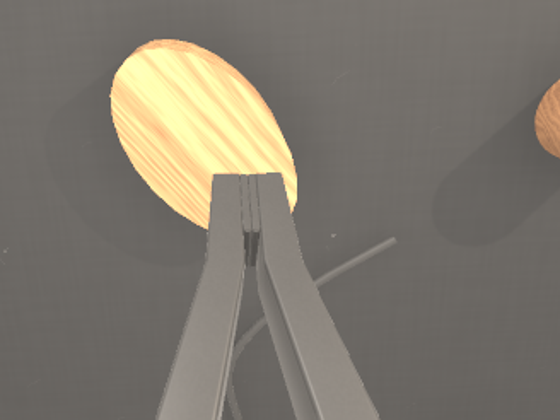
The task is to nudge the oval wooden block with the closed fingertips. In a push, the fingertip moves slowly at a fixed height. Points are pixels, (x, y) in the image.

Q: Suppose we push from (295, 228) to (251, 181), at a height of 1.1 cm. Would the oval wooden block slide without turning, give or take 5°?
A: Yes
